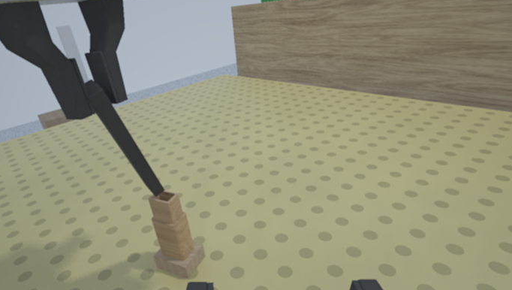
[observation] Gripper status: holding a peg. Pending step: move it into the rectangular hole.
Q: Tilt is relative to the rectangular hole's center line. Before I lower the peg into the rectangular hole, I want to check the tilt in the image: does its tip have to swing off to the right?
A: No
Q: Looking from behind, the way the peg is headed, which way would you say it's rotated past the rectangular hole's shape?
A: Clockwise.
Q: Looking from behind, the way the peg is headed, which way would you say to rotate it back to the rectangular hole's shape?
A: Counterclockwise.
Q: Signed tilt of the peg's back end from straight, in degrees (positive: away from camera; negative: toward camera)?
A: -18.5°
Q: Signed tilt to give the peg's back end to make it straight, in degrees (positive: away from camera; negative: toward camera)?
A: +18.5°
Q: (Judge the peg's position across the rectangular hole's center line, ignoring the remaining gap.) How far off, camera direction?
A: 4.6 mm too close to the camera.
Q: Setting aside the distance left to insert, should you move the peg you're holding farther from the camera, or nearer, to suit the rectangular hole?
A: Farther
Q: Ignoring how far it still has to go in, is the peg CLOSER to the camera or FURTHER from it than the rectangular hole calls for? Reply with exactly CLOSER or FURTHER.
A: CLOSER
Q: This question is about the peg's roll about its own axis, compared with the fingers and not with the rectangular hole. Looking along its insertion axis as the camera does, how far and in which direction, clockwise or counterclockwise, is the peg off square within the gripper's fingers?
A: It's 24.6° clockwise off square in the fingers.
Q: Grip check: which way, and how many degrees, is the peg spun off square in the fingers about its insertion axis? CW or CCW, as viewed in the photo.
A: CW 24.6°
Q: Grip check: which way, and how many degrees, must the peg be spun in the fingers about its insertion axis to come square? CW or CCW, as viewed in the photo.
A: CCW 24.6°
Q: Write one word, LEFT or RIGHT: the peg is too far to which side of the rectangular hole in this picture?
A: LEFT
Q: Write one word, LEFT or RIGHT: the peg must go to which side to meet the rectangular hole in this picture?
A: RIGHT
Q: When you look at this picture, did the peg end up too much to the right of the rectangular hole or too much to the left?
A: left
